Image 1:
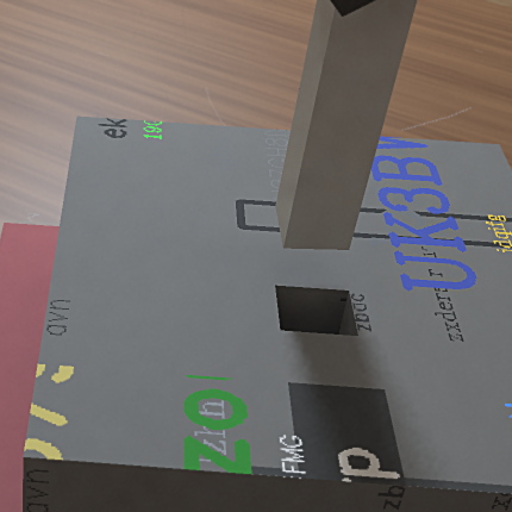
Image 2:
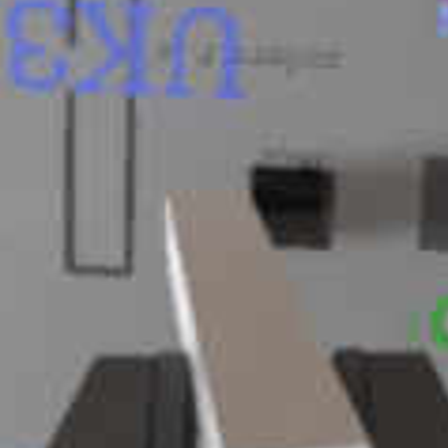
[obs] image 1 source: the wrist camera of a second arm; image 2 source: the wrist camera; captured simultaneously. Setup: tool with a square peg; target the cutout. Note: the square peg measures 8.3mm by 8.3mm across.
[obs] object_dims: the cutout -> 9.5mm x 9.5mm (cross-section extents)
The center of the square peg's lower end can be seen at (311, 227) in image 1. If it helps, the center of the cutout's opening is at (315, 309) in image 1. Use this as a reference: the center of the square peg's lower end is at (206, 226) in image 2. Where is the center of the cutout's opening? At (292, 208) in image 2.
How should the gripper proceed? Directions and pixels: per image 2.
Tilt the square peg's tail end 7 degrees to the left, pivoting on its leading end. Roll it 4 degrees clockwise, as seen from its tail end. Move the square peg 9.3 mm to the right. Then push it straight in.
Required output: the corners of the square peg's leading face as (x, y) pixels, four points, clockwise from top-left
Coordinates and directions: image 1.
(275, 206), (338, 208), (349, 250), (283, 248)
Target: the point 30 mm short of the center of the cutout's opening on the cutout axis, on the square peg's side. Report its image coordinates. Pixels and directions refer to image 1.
(362, 87)
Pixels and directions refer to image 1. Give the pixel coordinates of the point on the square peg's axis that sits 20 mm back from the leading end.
(343, 93)
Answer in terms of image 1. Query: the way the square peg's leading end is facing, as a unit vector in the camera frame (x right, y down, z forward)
[-0.03, 0.69, 0.72]
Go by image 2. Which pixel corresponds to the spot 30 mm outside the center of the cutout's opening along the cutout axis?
(305, 305)
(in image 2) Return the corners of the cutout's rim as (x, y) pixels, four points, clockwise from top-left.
(251, 165), (336, 168), (331, 250), (247, 247)
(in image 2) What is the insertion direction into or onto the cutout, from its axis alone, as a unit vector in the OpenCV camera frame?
[-0.03, -0.12, 0.99]
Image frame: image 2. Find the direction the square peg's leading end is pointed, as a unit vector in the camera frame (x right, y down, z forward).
[-0.16, -0.12, 0.98]
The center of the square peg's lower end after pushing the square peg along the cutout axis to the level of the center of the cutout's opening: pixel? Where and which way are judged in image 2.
(208, 210)
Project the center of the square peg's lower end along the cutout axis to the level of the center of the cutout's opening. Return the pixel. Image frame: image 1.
(303, 267)
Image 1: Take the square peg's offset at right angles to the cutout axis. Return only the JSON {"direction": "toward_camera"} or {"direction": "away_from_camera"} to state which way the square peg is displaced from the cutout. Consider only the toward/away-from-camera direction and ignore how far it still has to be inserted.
{"direction": "away_from_camera"}
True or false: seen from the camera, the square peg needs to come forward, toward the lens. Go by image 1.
True
